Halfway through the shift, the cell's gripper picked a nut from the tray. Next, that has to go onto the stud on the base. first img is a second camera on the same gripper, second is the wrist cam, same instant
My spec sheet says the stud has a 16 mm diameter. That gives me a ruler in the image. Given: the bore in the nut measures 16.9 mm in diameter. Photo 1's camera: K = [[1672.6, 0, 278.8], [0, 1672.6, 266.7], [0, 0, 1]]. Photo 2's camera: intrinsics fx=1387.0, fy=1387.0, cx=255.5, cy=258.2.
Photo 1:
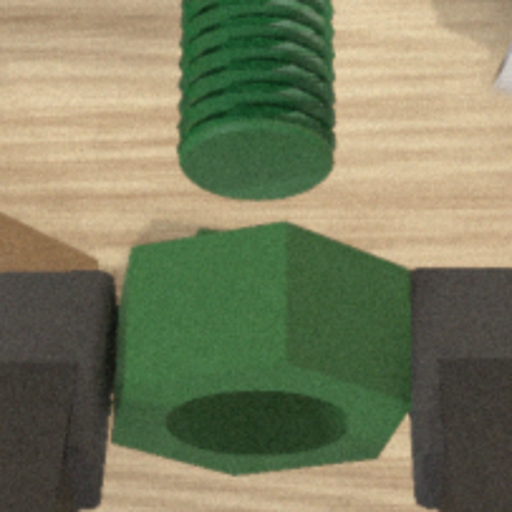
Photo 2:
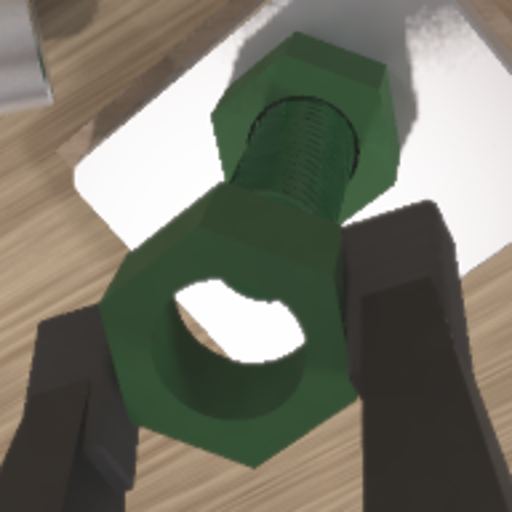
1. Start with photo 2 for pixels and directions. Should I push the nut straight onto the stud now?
Yes. It's lined up and straight, so slide it straight on.
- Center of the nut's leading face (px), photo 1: (258, 289)
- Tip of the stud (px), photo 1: (256, 166)
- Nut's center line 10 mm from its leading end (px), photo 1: (258, 387)
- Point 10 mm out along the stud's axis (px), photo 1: (256, 258)
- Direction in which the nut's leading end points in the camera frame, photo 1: [0.00, -0.90, 0.44]
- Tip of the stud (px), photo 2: (265, 249)
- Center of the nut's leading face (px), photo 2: (247, 297)
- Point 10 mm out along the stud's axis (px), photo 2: (253, 283)
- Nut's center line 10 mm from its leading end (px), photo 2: (233, 336)
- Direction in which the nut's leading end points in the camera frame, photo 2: [0.15, -0.41, 0.90]
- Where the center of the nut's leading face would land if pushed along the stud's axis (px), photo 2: (264, 251)
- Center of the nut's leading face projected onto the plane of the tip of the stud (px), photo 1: (259, 165)
